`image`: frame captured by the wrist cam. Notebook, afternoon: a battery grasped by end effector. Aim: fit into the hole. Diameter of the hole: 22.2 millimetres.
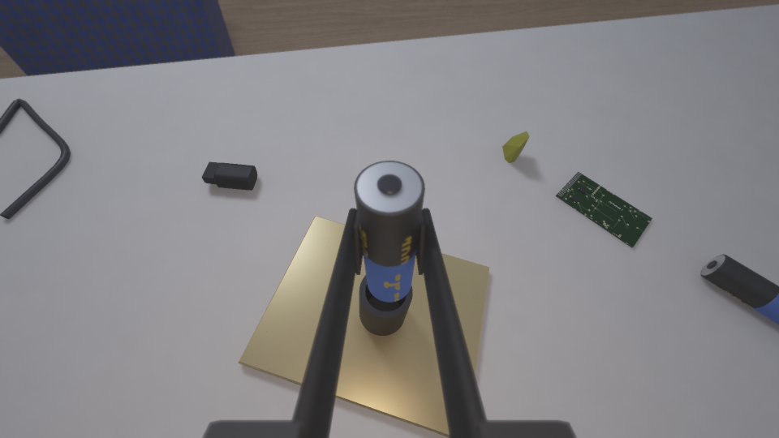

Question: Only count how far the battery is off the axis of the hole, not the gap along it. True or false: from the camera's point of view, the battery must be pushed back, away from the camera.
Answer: True

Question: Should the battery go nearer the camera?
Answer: No

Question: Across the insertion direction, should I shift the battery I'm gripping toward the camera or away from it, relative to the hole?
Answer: I should shift it away from the camera.

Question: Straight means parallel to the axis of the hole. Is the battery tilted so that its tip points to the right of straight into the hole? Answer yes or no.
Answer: yes
